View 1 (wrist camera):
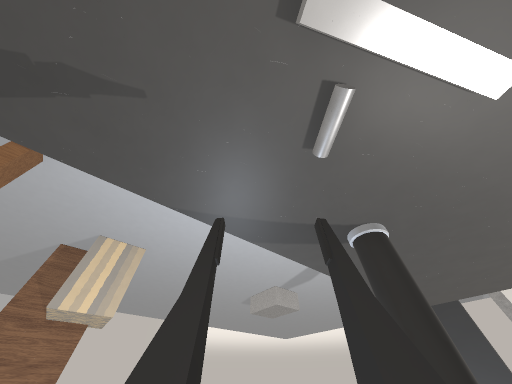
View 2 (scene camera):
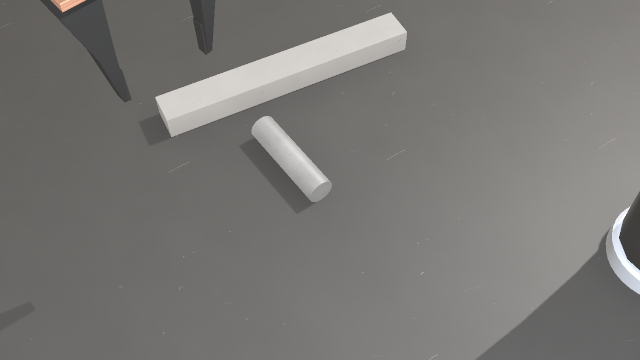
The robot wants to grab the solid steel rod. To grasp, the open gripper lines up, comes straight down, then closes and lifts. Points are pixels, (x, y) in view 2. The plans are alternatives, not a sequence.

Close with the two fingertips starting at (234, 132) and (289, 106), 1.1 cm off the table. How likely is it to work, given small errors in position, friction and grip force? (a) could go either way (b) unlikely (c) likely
b

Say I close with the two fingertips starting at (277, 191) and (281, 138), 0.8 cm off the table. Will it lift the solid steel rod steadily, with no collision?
No

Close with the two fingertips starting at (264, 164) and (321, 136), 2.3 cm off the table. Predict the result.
It slips out as the fingers close.

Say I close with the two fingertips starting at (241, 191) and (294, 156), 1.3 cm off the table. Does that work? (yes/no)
no

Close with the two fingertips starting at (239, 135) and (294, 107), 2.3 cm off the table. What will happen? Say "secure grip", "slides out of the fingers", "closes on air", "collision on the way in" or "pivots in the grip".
slides out of the fingers

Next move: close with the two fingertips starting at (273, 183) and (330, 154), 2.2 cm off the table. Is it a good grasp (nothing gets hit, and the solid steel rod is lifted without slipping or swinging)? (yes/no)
no

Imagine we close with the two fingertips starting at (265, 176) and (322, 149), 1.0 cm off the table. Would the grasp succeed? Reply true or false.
true

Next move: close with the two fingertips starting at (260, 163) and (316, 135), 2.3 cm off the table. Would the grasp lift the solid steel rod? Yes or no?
No
